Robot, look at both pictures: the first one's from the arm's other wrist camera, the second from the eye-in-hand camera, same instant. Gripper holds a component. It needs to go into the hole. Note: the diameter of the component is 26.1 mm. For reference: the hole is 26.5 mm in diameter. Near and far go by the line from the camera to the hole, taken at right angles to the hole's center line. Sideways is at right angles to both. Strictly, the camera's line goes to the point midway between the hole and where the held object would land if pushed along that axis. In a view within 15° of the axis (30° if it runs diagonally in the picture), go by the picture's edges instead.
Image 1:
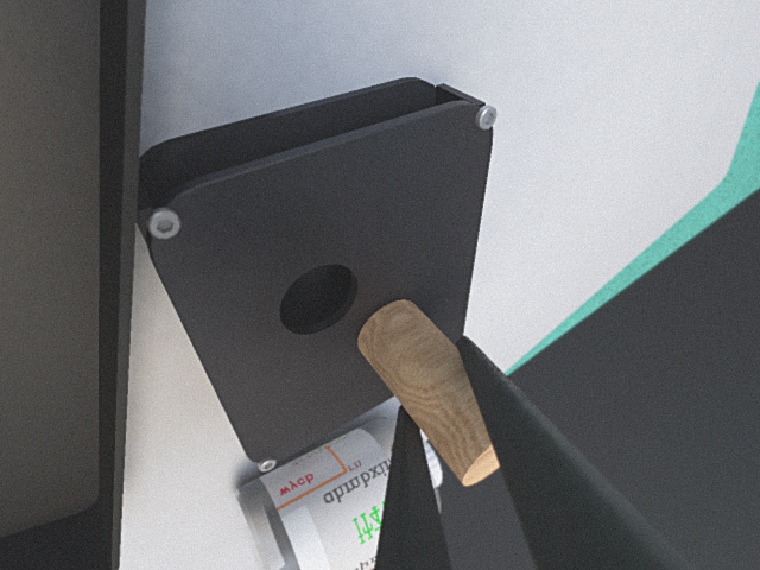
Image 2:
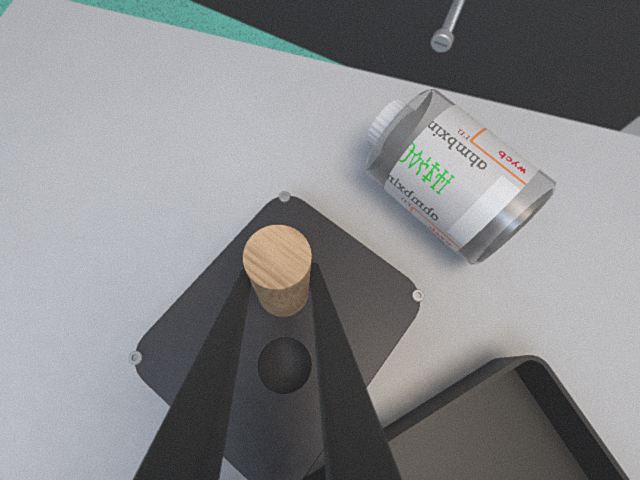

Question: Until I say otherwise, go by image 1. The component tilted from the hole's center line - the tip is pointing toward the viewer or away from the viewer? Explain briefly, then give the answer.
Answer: Tip at x=388, y=328
50 mm back along its center line: x=481, y=436
If it were straight, that would be at x=481, y=434
The difference has a component of 1.7 px away from the viewer
At about 1.08 px/mm, that's 1.7 / 1.08 = 1.6 mm
Its rear end leans asin(1.6 / 50) = 2° that way, so its tip points toward the viewer
Answer: Toward

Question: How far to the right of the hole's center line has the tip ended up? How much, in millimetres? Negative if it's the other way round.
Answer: 11.4

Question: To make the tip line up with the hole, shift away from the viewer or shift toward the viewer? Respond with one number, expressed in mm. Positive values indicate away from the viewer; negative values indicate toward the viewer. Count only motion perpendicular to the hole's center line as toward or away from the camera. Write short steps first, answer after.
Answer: Tip at x=388, y=328, hole at x=320, y=300
Gap along the axis ≈ 0.6 mm
Pushed straight in, it lands at x=387, y=327
Its miss has a component of 62.9 px away from the viewer
Scale that way ≈ 1.83 px/mm
Offset = 62.9 / 1.83 = 34.4 mm
Answer: -34.4
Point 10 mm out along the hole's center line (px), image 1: x=336, y=320
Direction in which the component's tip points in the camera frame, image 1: [-0.54, -0.59, 0.60]
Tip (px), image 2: x=283, y=291
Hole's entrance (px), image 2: x=284, y=364
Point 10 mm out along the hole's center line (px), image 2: x=283, y=364
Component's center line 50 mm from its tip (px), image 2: x=278, y=261
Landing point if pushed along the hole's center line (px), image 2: x=283, y=291

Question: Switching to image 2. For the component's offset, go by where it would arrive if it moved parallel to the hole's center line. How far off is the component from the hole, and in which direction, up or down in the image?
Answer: 36.2 mm up

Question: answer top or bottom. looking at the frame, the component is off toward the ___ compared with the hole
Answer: top

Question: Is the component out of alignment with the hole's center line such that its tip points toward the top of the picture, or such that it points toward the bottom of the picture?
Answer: Down

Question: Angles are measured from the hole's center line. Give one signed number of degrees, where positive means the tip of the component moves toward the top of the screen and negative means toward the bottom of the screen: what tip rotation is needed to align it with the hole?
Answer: 2
